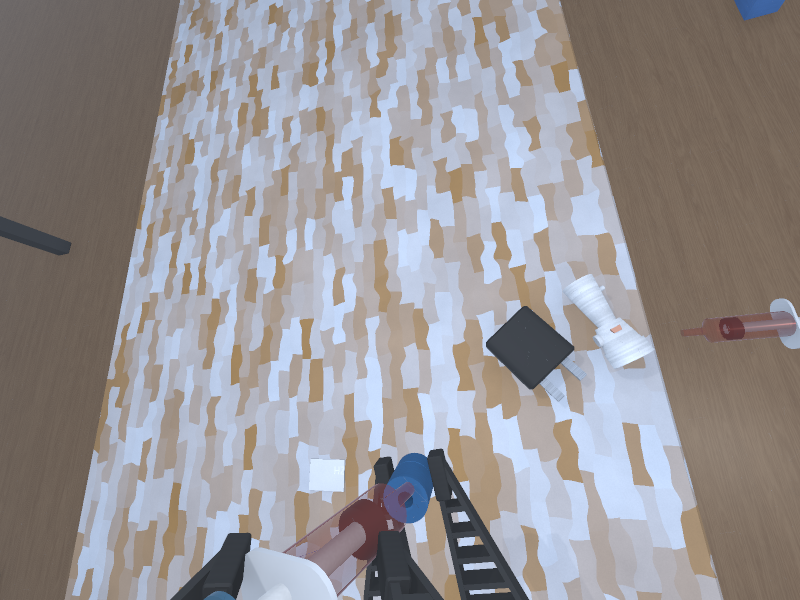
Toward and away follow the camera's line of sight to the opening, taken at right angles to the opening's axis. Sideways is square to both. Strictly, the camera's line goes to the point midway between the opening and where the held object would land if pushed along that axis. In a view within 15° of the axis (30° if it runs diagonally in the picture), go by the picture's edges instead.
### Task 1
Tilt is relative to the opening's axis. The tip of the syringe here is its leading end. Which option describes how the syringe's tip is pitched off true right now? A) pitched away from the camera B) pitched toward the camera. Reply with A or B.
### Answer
B
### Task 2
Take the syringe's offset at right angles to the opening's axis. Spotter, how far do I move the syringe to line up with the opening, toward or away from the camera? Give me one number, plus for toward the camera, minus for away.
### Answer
-6.3 mm
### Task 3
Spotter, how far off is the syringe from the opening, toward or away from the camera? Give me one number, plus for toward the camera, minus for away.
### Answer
+6.3 mm
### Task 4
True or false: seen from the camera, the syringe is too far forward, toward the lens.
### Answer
True
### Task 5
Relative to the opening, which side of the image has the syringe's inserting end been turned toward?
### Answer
Right
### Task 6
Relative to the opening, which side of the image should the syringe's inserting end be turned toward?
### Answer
Left
